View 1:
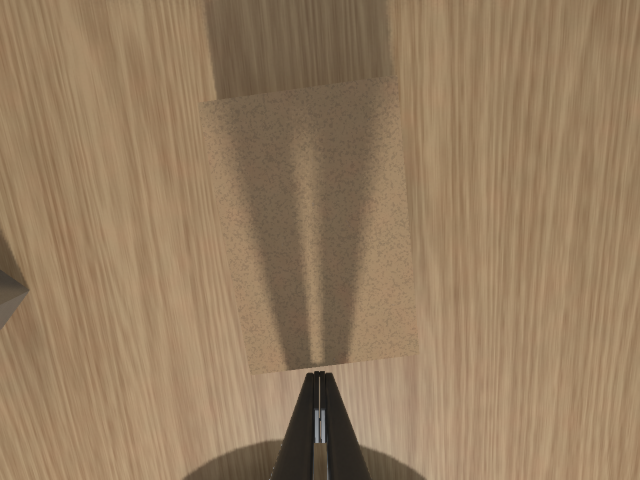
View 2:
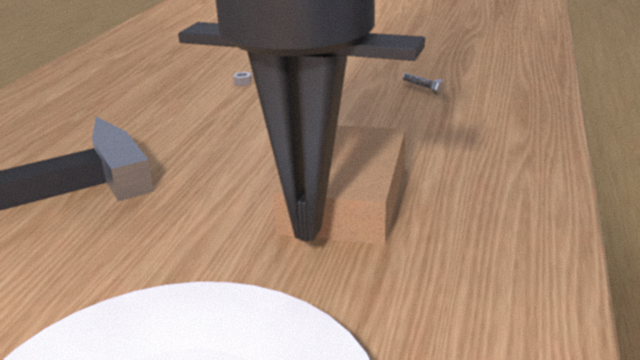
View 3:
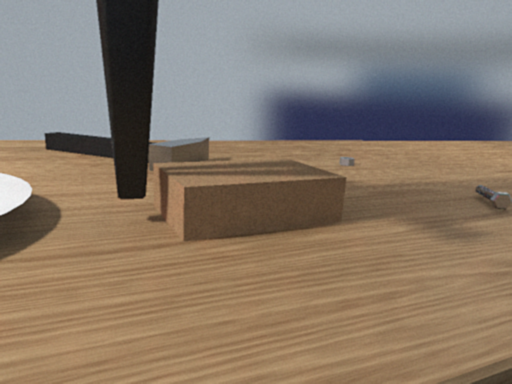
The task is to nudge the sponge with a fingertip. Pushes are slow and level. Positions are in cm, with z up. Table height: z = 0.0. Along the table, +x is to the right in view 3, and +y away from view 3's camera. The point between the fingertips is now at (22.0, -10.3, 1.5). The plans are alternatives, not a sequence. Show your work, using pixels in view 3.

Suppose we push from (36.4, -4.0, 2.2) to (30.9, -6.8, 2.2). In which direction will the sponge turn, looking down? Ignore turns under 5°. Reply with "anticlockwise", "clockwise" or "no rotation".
Center of mass: (246, 192)
Path: (350, 175) to (278, 180)
Looking along the push, its line passes 0.1 cm left of the center of mass.
That leaves almost no lever to turn it.
Answer: no rotation

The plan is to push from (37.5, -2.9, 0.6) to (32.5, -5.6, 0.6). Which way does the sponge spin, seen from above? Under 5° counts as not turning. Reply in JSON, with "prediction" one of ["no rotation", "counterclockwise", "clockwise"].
Center of mass: (246, 192)
Path: (357, 193) to (299, 199)
The line of the push goes through the center of mass.
That leaves almost no lever to turn it.
Answer: {"prediction": "no rotation"}

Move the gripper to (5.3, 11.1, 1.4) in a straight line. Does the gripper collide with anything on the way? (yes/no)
Path of the gripper's tip: (131, 196) to (43, 141)
Height above the table: 1.5 cm to 1.4 cm
Nothing is in the way.
Answer: no

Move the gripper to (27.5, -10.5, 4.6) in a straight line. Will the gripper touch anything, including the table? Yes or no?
Path of the gripper's tip: (131, 196) to (226, 149)
Height above the table: 1.5 cm to 4.6 cm
After 1.3 cm, a finger hits the sponge at (163, 171).
Answer: Yes

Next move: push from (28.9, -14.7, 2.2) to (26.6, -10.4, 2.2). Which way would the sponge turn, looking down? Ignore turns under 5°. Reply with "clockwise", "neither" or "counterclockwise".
Center of mass: (246, 192)
Path: (246, 213) to (210, 189)
Looking along the push, its line passes 3.1 cm left of the center of mass.
Pushing on the left turns it clockwise.
Answer: clockwise

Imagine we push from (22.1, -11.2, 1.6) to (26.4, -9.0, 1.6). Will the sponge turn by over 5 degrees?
Center of mass: (246, 192)
Path: (128, 199) to (208, 193)
The line of the push goes through the center of mass.
That leaves almost no lever to turn it.
Answer: No
